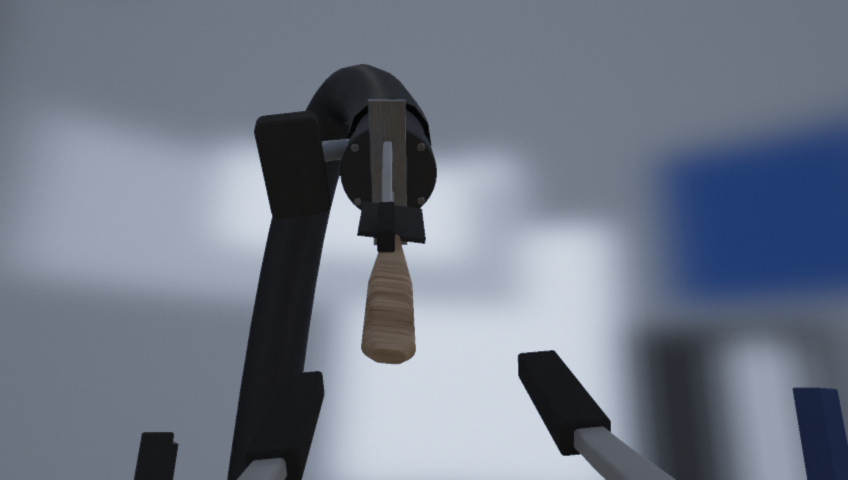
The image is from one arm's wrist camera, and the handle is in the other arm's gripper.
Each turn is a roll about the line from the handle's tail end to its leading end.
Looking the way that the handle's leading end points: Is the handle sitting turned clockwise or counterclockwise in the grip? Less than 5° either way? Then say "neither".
Counterclockwise

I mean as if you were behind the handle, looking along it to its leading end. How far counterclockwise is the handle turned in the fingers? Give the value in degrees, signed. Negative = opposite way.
9

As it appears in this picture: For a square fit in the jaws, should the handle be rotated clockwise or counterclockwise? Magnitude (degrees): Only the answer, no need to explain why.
9° counterclockwise
